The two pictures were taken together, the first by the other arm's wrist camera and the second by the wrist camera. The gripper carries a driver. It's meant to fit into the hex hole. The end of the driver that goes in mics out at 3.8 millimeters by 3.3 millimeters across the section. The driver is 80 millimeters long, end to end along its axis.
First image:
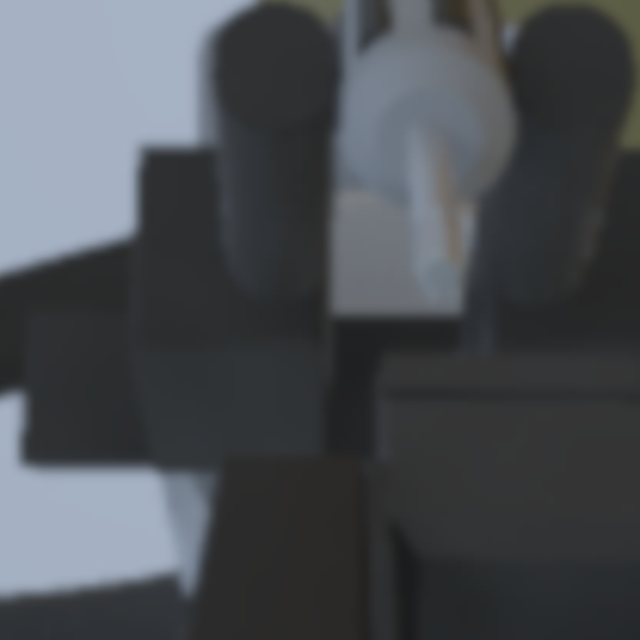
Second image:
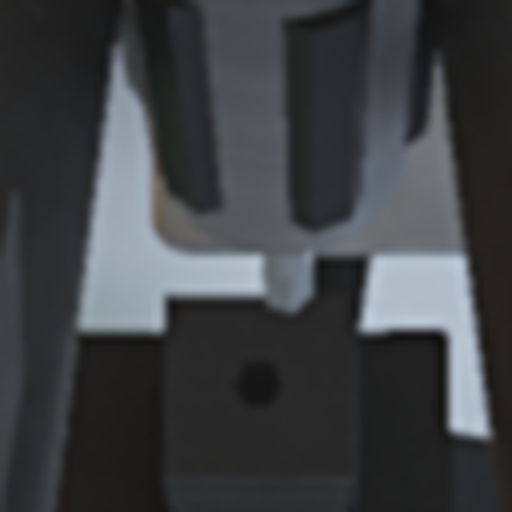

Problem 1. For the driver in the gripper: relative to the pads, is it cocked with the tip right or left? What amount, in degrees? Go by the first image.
Left, 1 degree
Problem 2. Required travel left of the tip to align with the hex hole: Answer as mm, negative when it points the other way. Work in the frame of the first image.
-2
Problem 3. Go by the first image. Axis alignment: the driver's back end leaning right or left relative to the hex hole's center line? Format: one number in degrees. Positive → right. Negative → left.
1
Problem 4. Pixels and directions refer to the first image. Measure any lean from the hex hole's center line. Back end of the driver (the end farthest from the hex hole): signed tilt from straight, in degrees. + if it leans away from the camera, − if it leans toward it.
-2°
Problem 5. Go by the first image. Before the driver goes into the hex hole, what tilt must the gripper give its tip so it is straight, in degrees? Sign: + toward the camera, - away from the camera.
+2°
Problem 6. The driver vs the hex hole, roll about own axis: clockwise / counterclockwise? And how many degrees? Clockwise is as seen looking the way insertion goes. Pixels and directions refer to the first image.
Clockwise, 18 degrees
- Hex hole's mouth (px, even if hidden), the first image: (504,468)
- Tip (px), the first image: (441,276)
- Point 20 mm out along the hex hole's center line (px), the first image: (482,348)
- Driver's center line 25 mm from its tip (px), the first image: (431,168)
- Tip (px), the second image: (286,287)
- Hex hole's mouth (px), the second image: (258,383)
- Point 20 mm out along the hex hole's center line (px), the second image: (256,332)
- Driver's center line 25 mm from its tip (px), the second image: (282,182)
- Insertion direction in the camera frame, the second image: [0.00, 0.36, 0.93]
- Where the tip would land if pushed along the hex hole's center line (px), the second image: (285,382)
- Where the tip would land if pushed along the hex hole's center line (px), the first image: (468,466)
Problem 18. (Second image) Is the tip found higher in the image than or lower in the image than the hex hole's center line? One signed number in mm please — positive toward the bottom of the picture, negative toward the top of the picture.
0
